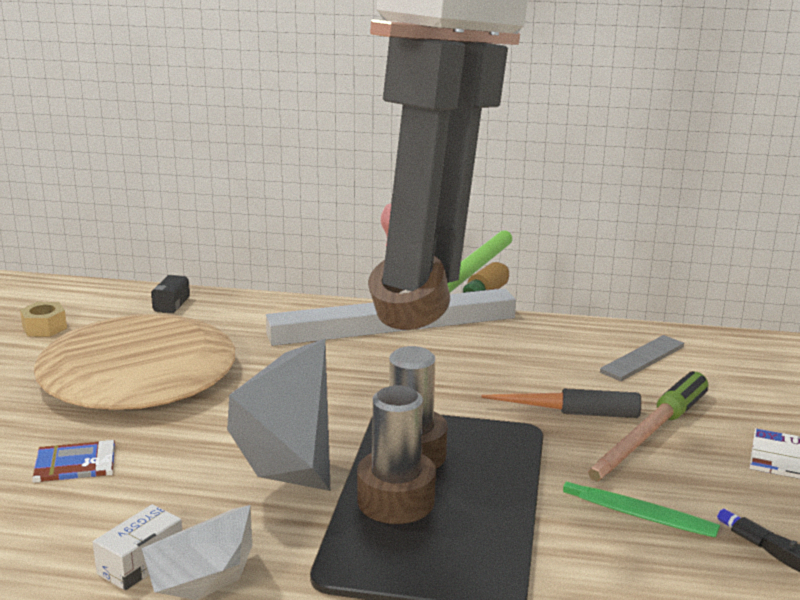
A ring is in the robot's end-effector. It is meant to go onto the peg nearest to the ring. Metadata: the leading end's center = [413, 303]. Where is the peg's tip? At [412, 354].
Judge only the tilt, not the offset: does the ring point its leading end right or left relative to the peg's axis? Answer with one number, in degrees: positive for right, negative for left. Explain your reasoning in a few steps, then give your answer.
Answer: Leading end at [413, 303]
10 mm back along its center line: [409, 288]
If it were straight, that would be at [413, 285]
The difference has a component of 4.3 px left
At about 2.04 px/mm, that's 4.3 / 2.04 = 2.1 mm
Its top leans asin(2.1 / 10) = 12° that way, so its leading end points right
Answer: 12
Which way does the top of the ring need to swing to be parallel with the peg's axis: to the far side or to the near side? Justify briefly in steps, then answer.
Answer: If it were straight, the ring would be seen about 66° from end-on
It's seen about 49° from end-on
Its top leans 66 - 49 = 17° to the near side, so its leading end points to the far side
Answer: far side
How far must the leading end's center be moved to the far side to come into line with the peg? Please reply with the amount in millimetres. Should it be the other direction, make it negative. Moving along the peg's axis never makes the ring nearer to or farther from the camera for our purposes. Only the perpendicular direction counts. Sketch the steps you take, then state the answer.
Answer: Leading end at [413, 303], peg at [412, 354]
Gap along the axis ≈ 26.1 mm
Pushed straight on, it lands at [412, 350]
Its miss has a component of 3.6 px to the far side
Scale that way ≈ 0.9 px/mm
Offset = 3.6 / 0.9 = 4.0 mm
Answer: -4.0
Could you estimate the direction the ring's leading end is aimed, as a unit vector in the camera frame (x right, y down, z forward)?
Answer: [0.21, 0.73, 0.65]
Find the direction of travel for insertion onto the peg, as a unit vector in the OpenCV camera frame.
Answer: [-0.01, 0.91, 0.41]
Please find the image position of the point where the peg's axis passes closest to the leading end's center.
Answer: [413, 307]
